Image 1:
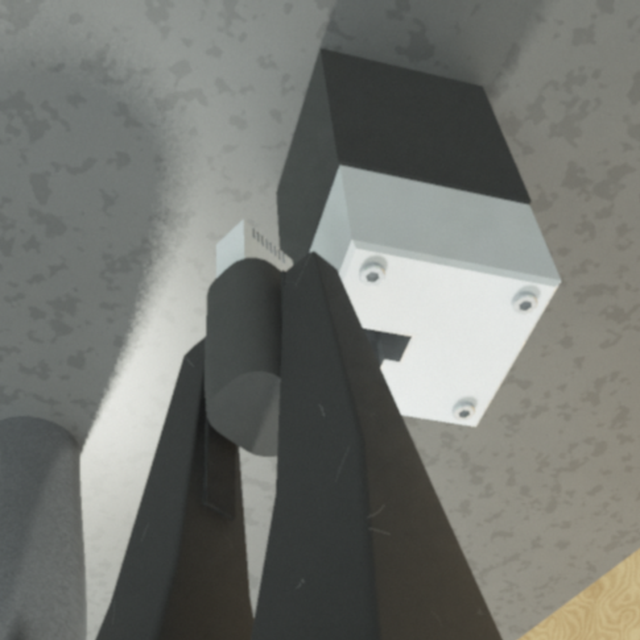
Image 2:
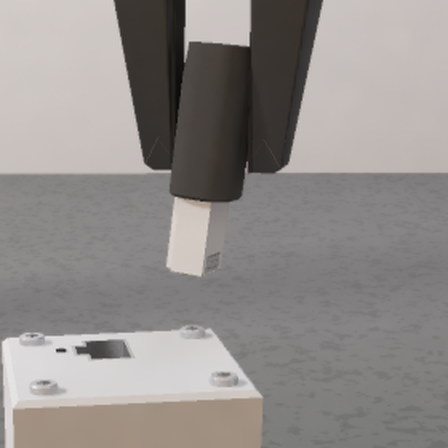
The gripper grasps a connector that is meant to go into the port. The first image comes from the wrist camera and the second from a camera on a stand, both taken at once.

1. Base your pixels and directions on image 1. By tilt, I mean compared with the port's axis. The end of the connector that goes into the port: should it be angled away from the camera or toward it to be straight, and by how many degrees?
Toward the camera, 7°
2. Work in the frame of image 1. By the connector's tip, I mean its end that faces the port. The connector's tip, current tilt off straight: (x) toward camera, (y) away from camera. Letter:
y
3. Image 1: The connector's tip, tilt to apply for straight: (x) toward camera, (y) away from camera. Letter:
x
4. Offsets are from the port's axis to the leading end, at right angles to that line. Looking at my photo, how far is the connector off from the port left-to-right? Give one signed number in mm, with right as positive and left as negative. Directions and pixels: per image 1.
-20.4 mm
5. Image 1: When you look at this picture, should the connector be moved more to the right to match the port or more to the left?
right
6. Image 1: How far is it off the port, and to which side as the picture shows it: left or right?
20.4 mm to the left
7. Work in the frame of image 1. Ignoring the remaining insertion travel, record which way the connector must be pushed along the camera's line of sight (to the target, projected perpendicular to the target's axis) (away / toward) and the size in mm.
Away, 31.1 mm
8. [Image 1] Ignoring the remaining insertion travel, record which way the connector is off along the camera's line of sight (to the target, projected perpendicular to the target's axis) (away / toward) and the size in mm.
Toward, 31.1 mm
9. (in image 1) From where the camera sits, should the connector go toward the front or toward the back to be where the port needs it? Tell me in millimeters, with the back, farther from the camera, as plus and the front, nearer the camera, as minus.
+31.1 mm
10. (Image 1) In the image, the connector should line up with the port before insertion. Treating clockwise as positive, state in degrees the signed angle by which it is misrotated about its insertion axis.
+30°
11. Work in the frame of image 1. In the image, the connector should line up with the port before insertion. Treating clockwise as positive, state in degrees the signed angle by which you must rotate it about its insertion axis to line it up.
-30°
